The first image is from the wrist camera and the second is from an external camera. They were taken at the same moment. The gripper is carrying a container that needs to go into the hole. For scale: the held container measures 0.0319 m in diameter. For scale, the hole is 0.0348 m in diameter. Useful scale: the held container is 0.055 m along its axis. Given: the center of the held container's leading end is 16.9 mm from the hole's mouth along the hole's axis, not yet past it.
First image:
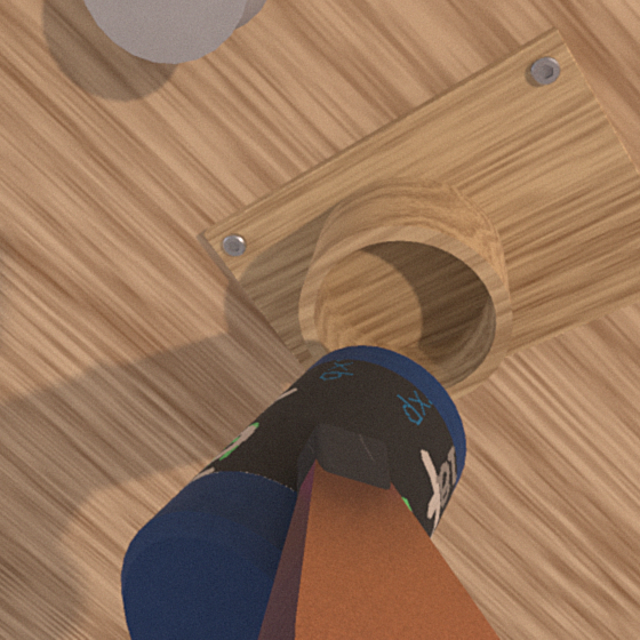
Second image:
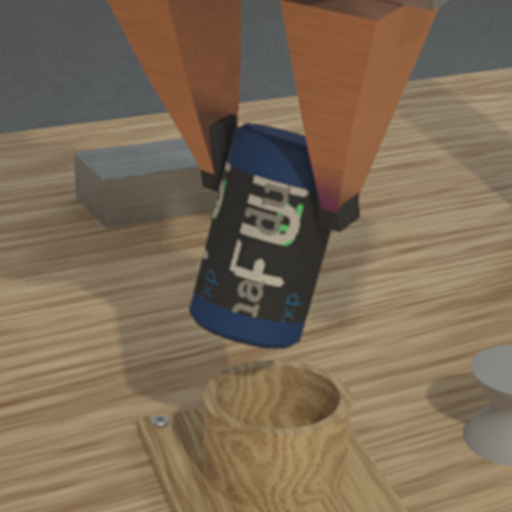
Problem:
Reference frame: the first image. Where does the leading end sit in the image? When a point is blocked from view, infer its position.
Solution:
(380, 424)
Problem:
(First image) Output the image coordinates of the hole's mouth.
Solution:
(402, 321)
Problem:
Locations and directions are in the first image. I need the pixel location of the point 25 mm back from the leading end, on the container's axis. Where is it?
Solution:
(323, 502)
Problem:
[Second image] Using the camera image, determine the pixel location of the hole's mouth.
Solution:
(277, 395)
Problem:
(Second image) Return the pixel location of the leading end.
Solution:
(243, 331)
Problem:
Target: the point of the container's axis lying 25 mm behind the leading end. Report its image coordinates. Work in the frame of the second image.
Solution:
(266, 244)
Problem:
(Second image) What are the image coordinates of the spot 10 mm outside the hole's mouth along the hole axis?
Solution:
(279, 363)
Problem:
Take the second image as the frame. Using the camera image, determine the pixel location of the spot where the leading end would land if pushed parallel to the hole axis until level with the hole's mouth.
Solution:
(241, 384)
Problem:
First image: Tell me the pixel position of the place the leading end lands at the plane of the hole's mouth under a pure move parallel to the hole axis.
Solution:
(387, 368)
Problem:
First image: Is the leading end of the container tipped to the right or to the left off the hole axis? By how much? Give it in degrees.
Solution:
17 degrees right
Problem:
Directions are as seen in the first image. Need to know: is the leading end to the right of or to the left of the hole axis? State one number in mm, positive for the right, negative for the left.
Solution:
-2.0
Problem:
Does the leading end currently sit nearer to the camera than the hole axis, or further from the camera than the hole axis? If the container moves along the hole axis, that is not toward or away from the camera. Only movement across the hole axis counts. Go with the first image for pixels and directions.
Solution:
Further
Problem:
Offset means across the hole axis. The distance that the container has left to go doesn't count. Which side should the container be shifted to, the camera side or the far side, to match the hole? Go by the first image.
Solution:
The camera side, 11.4 mm.
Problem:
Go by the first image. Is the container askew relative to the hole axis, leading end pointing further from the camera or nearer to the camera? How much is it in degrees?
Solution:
9 degrees further
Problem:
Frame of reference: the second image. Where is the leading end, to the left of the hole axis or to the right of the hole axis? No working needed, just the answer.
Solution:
Left
